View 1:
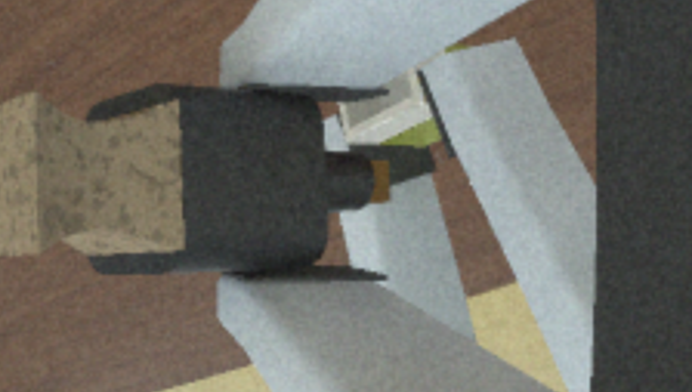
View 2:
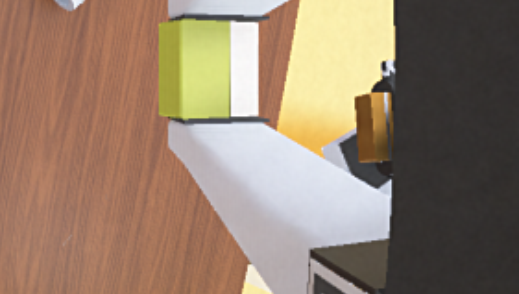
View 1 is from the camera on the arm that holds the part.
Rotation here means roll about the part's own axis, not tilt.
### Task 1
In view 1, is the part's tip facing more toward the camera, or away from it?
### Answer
away

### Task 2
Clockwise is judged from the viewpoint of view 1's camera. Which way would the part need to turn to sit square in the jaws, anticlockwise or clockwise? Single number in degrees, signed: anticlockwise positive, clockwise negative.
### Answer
-5

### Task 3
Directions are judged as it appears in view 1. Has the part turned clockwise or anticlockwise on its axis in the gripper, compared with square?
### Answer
anticlockwise

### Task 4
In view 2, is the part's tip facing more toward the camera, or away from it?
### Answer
toward

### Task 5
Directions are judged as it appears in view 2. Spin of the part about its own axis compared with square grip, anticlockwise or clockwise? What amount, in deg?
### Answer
clockwise, 5°
